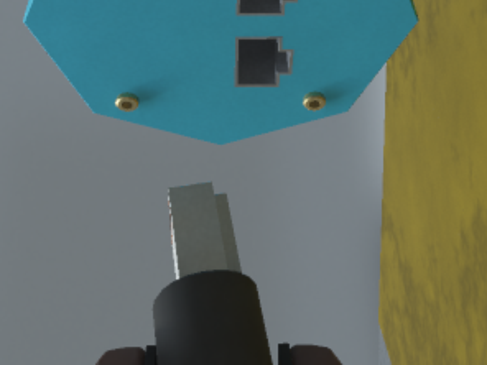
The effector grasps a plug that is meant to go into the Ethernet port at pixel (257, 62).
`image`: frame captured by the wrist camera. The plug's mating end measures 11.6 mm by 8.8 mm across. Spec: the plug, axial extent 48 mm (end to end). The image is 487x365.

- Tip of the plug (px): (190, 207)
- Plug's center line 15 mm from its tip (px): (205, 304)
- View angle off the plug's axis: 57°
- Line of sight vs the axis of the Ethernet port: 48°
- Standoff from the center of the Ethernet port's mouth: 29.3 mm
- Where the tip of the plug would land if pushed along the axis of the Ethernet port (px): (194, 60)
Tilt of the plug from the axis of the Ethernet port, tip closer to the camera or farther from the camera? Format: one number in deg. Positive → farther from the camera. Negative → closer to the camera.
1
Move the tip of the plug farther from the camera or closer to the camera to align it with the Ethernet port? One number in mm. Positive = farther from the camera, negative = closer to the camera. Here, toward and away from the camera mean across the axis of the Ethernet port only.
0.7
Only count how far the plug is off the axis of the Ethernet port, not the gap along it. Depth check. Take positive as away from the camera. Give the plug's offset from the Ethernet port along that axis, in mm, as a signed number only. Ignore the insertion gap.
-0.7
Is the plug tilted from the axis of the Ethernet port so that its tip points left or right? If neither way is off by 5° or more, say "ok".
Left
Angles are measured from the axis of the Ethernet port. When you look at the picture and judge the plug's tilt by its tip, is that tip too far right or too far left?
The tip is too far left.
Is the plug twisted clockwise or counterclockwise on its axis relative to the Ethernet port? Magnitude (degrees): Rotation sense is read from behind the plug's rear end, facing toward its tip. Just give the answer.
0°
